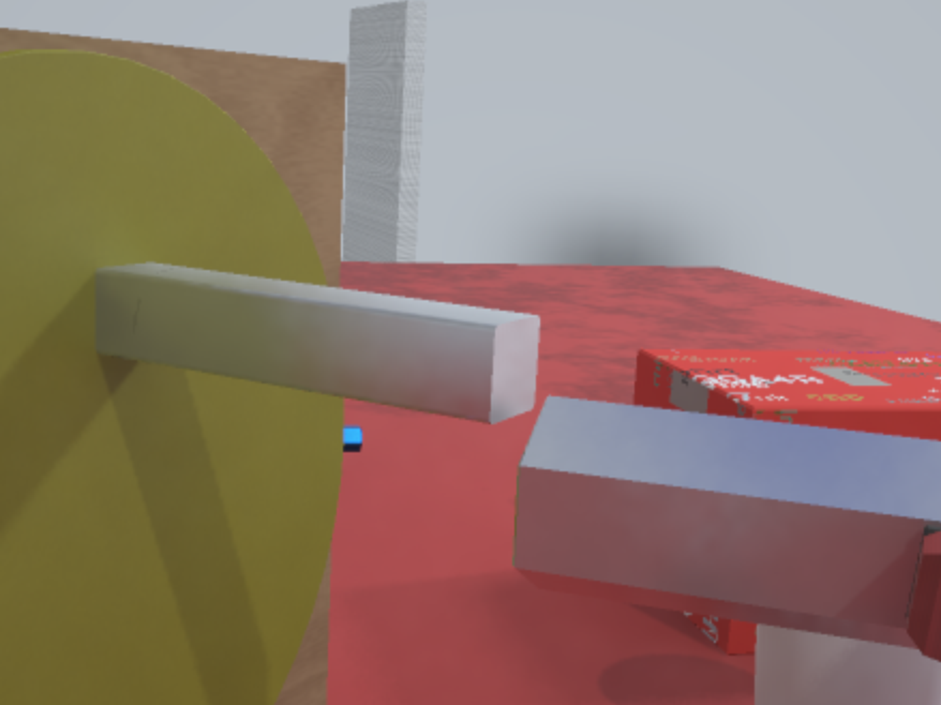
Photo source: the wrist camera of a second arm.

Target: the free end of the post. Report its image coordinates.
[515, 368]
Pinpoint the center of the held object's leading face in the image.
[540, 493]
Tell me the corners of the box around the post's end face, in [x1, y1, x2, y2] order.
[489, 314, 540, 425]
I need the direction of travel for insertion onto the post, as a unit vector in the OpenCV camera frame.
[-0.89, -0.16, 0.43]
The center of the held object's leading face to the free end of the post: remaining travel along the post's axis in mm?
4.2 mm
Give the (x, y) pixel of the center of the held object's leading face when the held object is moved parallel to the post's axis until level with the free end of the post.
[501, 485]
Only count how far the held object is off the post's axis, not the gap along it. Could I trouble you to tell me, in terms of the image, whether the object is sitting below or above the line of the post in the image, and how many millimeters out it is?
Below, 11.4 mm
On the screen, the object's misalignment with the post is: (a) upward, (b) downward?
(b) downward
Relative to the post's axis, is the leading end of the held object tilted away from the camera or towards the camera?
Towards
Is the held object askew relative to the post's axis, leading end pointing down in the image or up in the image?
Down
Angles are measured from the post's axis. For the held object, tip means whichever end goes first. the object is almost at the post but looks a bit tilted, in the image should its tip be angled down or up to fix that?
its tip should be angled up.
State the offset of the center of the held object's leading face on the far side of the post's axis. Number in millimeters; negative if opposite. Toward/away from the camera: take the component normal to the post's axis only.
1.6
